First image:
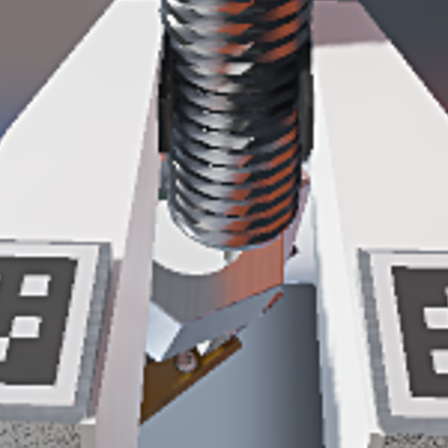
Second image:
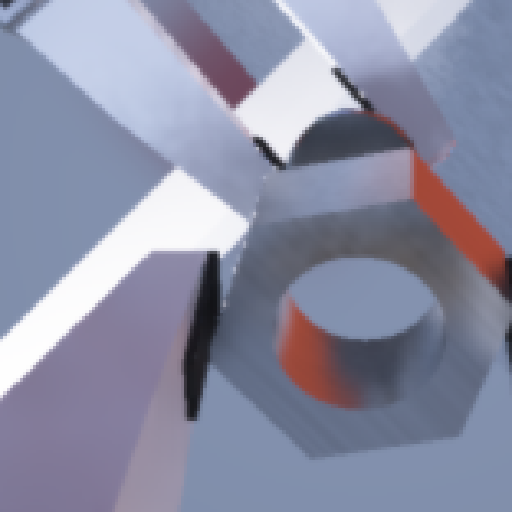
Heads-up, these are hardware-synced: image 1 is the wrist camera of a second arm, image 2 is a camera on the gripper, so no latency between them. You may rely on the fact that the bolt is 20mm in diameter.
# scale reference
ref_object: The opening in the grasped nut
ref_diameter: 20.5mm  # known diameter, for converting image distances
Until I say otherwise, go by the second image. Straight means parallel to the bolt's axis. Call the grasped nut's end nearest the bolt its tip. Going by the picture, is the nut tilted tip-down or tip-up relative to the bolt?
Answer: tip-up
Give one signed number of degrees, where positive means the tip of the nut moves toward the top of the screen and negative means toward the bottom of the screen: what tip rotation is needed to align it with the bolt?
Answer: -21
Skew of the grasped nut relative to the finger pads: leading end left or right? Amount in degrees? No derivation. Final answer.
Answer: Right, 1 degree
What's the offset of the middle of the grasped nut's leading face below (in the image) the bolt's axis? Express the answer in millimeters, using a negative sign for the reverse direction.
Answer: 12.4
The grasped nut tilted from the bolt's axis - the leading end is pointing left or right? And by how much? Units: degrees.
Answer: Right, 2 degrees
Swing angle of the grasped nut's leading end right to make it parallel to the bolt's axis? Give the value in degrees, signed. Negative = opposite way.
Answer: -2
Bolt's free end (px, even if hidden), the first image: [233, 200]
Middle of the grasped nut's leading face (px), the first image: [190, 213]
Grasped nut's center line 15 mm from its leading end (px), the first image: [170, 250]
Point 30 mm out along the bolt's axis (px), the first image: [231, 325]
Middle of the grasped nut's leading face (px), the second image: [363, 271]
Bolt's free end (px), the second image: [353, 176]
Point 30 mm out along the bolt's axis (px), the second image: [351, 179]
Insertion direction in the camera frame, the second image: [0.00, -0.02, 1.00]
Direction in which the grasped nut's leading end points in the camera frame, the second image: [0.03, -0.37, 0.93]
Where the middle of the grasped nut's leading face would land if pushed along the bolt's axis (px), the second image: [363, 261]
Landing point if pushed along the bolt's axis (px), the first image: [189, 148]
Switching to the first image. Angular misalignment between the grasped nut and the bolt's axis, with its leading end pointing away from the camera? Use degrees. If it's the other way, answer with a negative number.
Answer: -15
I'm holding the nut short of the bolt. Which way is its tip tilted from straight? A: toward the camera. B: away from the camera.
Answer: A
